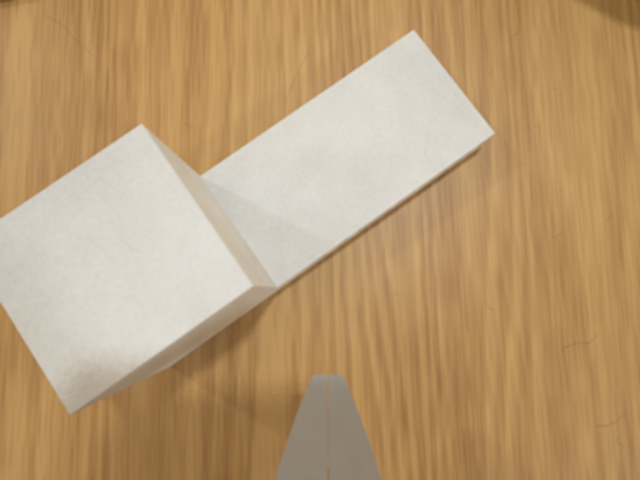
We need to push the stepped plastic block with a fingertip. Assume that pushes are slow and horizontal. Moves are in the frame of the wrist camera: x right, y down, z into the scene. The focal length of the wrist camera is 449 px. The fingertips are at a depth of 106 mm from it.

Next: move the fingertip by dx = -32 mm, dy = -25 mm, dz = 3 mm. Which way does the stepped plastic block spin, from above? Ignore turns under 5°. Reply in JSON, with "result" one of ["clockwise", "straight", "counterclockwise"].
{"result": "clockwise"}

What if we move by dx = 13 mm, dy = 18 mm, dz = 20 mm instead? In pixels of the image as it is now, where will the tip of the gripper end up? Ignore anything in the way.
[372, 437]

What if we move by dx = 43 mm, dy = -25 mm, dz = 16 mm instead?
[486, 286]

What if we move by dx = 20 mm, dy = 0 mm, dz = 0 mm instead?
[412, 400]

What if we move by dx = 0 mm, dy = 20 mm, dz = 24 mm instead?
[326, 440]

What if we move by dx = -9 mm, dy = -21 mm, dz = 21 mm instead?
[294, 298]

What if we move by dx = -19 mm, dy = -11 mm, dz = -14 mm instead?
[235, 369]
